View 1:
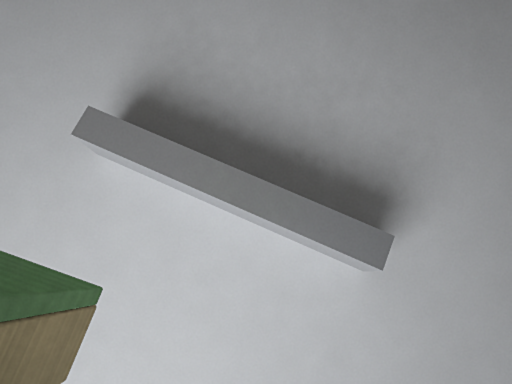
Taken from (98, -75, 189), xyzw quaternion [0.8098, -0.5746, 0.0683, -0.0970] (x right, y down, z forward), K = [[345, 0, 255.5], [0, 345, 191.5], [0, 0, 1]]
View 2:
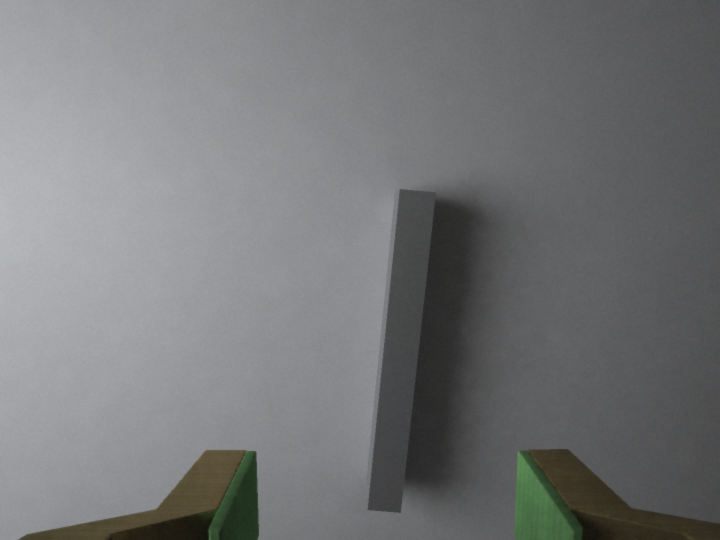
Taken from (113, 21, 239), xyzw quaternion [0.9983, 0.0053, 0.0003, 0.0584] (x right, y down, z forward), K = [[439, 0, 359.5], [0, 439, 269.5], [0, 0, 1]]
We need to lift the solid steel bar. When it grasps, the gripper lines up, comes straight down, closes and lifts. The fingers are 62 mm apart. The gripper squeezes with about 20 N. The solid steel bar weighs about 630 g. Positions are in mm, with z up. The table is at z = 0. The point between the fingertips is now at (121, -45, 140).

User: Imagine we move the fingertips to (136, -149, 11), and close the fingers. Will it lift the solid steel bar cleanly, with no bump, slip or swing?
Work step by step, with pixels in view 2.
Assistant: Open fingertips: (341, 523) and (451, 523)
Their height above the table: 11 mm
Way in: clear.
Between the pads: nothing. They close 8 mm to the side of it.
Answer: No.

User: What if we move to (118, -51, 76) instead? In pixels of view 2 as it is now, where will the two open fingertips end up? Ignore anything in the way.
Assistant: (289, 404) and (449, 403)

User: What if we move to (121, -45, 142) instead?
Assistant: (255, 499) and (519, 498)
